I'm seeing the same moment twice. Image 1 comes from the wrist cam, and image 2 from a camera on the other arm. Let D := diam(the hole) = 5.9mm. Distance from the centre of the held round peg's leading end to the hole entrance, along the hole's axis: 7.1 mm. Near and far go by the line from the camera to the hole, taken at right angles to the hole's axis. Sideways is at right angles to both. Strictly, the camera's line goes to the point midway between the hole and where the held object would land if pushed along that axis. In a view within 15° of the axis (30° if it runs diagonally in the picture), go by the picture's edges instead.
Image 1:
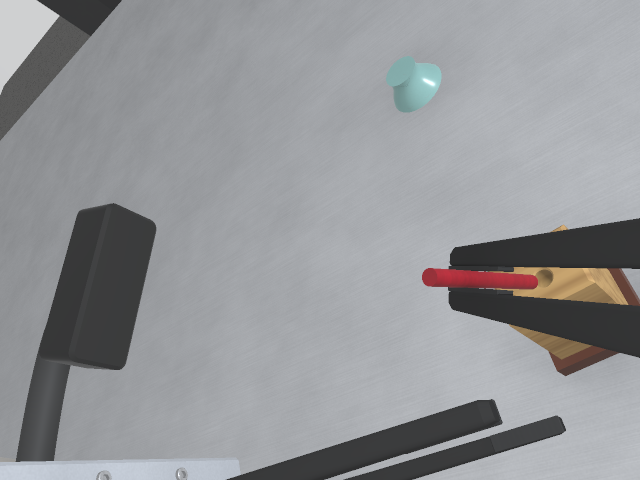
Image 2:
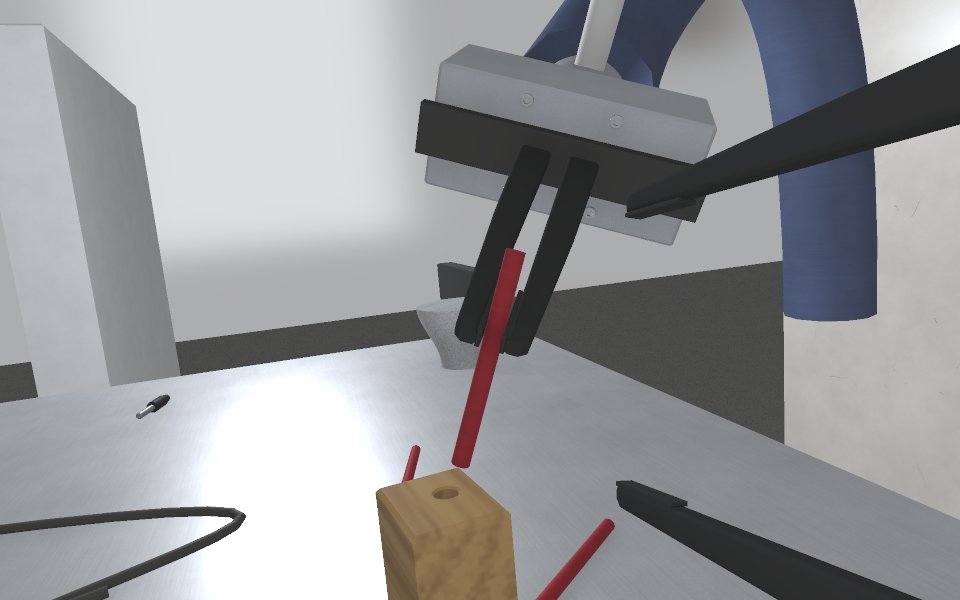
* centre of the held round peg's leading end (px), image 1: [531, 282]
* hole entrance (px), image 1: [542, 277]
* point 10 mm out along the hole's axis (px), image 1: [528, 266]
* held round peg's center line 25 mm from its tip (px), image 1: [487, 280]
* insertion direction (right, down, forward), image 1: [0.67, 0.39, 0.63]
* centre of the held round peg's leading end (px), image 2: [460, 463]
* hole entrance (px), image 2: [446, 492]
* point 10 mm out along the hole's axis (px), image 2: [442, 452]
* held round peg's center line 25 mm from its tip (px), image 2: [486, 364]
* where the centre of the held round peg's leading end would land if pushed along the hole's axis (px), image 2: [463, 491]
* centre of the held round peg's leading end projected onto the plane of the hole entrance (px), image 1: [541, 290]
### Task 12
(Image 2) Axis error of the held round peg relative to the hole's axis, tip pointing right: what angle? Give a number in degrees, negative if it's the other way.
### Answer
-18
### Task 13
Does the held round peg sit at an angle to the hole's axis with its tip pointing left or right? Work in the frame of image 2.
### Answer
left
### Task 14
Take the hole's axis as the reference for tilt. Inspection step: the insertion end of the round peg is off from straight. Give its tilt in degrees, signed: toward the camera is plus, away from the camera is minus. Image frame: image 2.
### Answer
-4°
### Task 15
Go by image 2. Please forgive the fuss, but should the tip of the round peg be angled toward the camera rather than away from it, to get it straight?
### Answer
Yes
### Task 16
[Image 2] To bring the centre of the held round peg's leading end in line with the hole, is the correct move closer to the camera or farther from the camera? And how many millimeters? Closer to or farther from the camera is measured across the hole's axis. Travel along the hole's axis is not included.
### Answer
0.7 mm farther
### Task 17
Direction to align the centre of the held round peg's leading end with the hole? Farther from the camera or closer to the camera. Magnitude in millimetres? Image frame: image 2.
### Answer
0.7 mm farther
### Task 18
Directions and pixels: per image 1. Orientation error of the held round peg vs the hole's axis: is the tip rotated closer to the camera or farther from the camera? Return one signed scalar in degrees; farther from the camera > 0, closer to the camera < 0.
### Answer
+11
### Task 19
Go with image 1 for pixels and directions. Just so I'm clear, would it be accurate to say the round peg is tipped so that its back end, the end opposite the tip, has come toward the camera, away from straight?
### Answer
Yes
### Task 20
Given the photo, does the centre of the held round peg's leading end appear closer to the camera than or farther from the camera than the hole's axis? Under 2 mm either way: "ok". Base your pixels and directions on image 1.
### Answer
closer
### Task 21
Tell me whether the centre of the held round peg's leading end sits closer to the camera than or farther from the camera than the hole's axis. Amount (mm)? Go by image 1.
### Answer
2.5 mm closer
